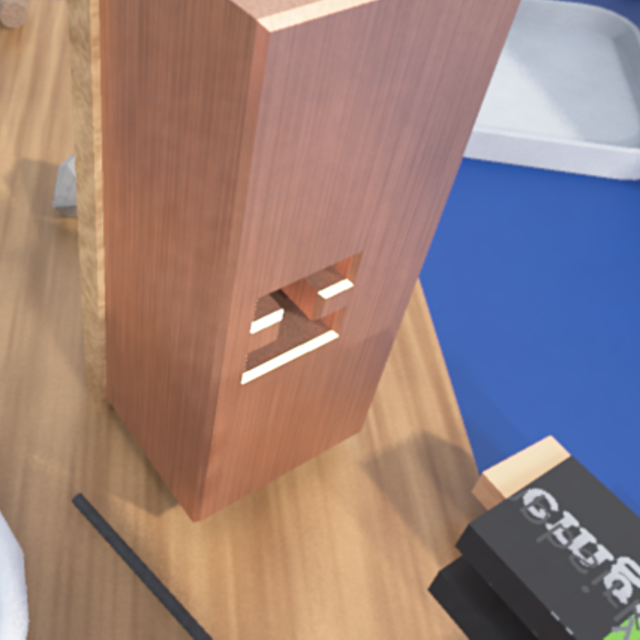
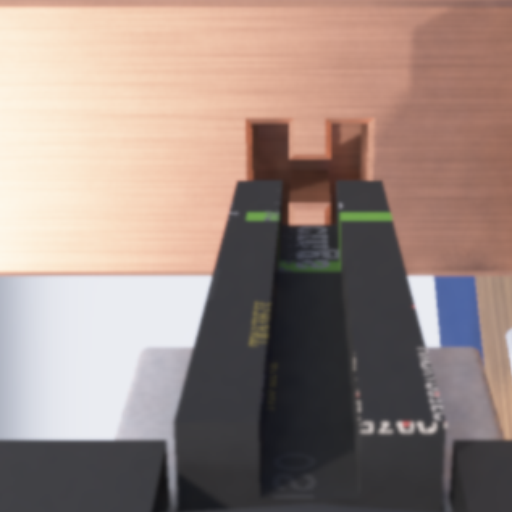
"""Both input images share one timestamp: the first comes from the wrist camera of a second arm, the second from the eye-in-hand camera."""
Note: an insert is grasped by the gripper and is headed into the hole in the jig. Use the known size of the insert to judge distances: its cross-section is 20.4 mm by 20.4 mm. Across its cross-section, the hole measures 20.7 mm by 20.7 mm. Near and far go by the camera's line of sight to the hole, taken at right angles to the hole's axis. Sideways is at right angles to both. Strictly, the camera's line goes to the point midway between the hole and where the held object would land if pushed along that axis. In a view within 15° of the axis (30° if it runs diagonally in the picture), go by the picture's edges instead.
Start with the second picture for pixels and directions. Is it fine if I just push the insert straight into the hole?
Yes. It's lined up and straight, so guide it straight in.
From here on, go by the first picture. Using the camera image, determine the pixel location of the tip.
(497,524)
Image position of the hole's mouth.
(301,318)
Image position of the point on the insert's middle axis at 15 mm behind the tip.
(582,613)
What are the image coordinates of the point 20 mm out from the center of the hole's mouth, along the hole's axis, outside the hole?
(377,399)
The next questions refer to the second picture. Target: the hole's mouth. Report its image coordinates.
(309,182)
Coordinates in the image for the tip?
(309,250)
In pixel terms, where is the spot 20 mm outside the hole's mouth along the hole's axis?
(309,209)
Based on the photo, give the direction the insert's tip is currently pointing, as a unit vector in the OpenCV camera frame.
[0.00, -0.41, 0.91]
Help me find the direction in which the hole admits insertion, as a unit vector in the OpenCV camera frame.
[0.00, -0.41, 0.91]
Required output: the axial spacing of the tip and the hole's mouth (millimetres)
45 mm
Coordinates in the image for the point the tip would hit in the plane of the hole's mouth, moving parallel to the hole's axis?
(309,182)
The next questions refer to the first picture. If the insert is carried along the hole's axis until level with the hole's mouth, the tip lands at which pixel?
(301,318)
